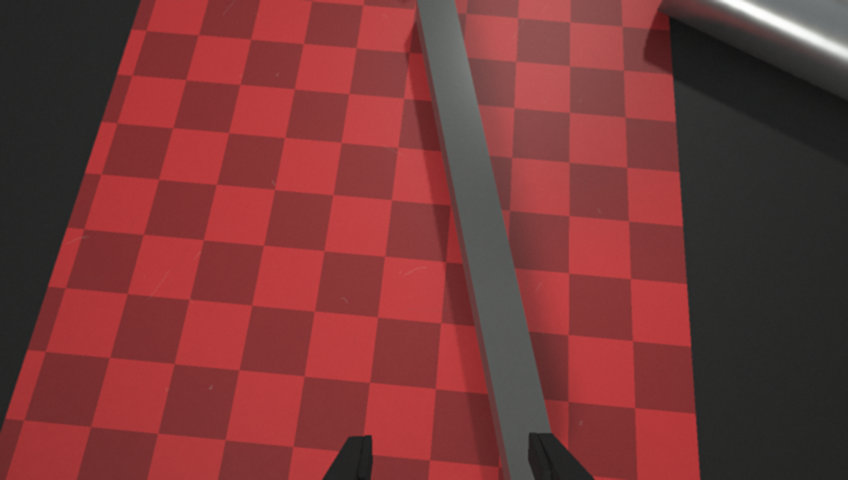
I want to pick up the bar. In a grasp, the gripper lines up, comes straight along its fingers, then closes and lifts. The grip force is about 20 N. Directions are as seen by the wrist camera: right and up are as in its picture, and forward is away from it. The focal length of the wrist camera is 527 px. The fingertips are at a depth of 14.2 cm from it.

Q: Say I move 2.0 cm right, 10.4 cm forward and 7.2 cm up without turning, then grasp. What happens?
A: It's held firmly, and lifts cleanly.

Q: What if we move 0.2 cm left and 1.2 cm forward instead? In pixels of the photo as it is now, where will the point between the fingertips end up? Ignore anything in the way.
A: (441, 430)

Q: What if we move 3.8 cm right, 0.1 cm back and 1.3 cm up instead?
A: (591, 399)
